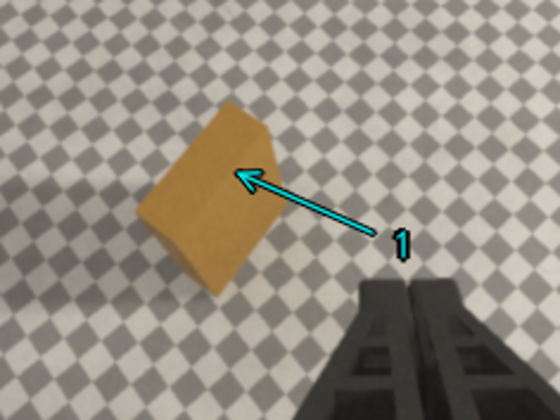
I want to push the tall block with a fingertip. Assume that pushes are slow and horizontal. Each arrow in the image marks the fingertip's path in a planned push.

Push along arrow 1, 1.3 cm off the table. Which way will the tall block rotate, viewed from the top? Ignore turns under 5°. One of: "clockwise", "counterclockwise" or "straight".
counterclockwise
